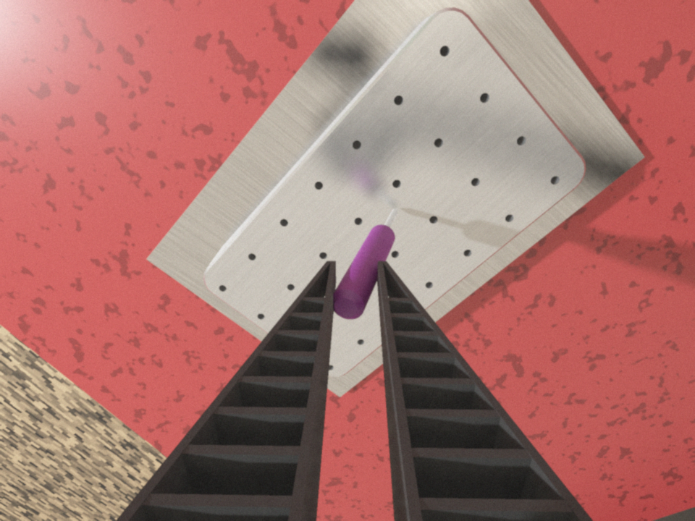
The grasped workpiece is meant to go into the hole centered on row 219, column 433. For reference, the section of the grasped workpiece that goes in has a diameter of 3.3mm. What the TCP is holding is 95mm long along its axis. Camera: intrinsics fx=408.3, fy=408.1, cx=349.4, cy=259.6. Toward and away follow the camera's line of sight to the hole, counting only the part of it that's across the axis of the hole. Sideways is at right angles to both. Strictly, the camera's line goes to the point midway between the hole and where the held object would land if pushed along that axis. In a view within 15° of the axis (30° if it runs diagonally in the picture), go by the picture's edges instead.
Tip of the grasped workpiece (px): [396, 208]
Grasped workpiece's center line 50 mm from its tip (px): [375, 248]
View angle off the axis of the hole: 23°
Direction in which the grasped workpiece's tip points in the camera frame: [0.27, -0.44, 0.85]
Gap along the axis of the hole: 1.5 mm
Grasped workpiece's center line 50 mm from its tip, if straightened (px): [407, 248]
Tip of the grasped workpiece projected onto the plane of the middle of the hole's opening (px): [396, 207]

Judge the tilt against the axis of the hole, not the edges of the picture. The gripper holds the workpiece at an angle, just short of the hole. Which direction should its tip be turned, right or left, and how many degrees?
Left, 14 degrees

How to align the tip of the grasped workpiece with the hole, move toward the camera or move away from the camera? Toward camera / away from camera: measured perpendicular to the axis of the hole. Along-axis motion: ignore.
Away

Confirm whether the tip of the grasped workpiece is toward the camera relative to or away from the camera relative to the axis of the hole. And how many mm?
Toward, 14.0 mm
